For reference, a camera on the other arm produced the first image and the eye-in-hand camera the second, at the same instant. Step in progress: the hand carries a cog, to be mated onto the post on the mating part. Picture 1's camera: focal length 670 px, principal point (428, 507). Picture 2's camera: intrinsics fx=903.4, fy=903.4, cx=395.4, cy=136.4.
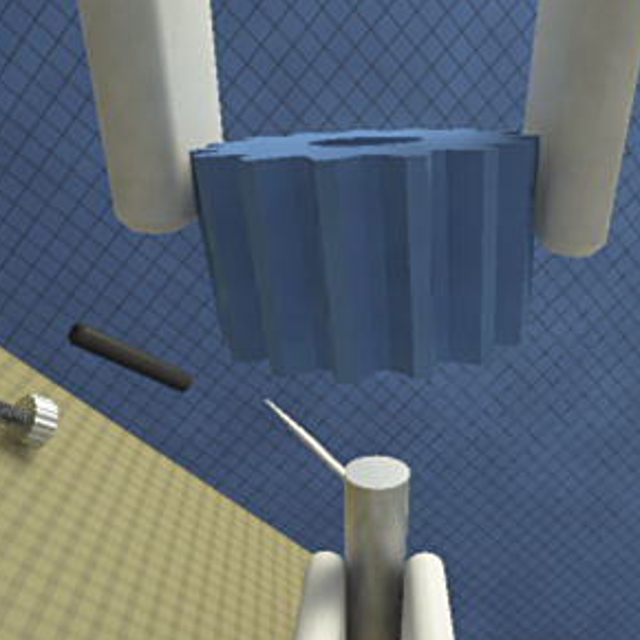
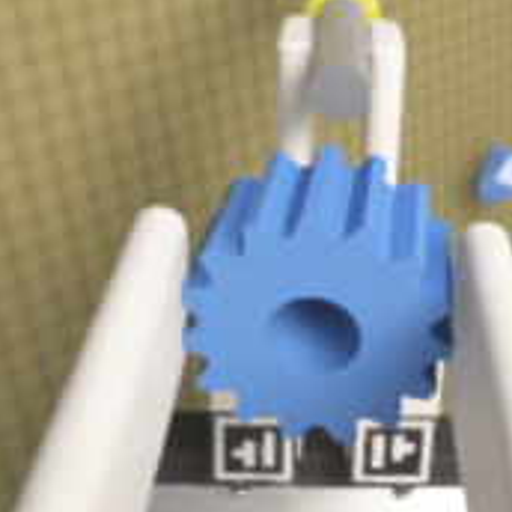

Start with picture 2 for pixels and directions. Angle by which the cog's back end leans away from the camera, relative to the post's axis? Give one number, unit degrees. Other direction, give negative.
0

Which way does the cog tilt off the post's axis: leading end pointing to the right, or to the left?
right

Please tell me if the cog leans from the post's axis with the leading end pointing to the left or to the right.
right

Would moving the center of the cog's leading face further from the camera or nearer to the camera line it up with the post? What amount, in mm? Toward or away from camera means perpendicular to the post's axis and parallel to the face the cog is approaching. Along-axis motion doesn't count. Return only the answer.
13.0 mm nearer

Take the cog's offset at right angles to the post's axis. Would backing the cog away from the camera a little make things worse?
Yes
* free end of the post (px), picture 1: (377, 471)
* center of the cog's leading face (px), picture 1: (377, 325)
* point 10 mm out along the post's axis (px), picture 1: (378, 410)
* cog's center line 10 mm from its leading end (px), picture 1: (371, 230)
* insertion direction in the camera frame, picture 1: [-0.06, 0.84, 0.54]
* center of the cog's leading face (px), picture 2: (330, 253)
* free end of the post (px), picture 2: (338, 93)
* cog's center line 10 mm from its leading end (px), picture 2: (321, 296)
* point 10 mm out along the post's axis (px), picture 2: (337, 119)
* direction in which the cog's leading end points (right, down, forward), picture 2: [0.05, -0.43, 0.90]
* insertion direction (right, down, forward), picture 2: [-0.04, -0.44, 0.90]
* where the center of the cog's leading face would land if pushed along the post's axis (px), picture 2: (334, 165)
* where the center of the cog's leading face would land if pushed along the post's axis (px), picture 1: (374, 519)
